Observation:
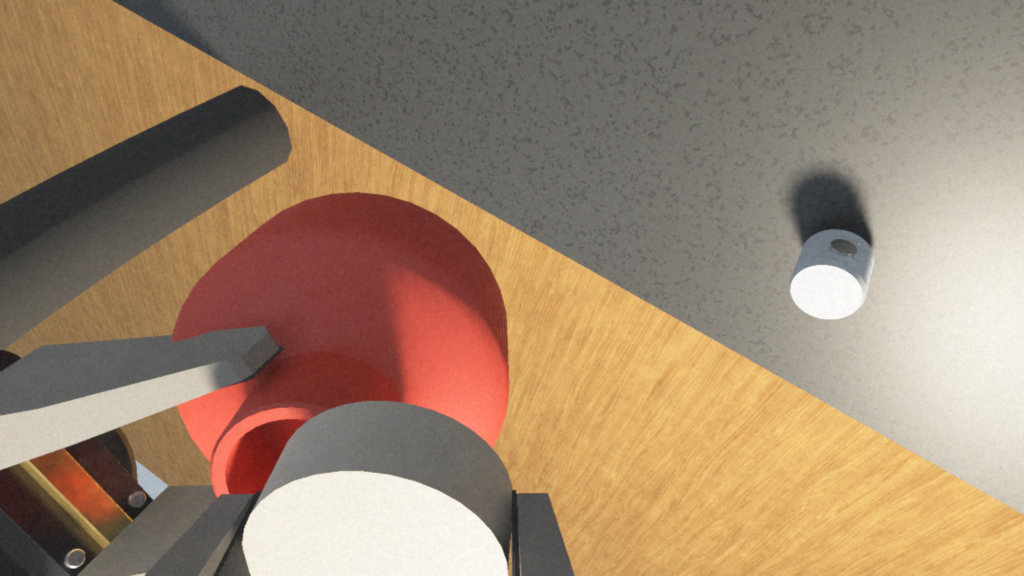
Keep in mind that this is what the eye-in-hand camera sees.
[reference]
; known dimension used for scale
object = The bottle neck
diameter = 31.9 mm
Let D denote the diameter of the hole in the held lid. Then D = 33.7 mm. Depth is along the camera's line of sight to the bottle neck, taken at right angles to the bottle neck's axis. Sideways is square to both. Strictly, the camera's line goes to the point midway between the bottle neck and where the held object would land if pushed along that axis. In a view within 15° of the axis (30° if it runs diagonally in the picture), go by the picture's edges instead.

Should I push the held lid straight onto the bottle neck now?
No. Swing the held lid's rear end 9° closer to the camera, pivoting on its leading end. Move the held lid 15.7 mm left and 12.1 mm farther from the camera. Then slide it straight on.
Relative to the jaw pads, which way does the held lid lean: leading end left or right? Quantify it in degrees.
right, 4°
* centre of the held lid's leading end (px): (396, 491)
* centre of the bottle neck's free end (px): (300, 481)
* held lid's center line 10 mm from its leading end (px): (382, 543)
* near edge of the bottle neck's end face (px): (321, 412)
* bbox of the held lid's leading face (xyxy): [280, 399, 512, 567]
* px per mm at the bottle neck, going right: 5.8
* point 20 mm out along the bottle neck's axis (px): (262, 568)
